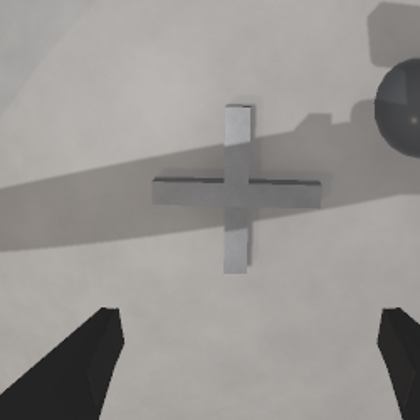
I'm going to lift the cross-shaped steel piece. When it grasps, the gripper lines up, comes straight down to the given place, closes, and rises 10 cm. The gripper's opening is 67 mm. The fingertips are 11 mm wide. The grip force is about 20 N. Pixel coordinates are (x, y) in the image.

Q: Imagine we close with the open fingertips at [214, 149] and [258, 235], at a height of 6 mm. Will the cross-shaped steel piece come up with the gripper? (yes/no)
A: yes
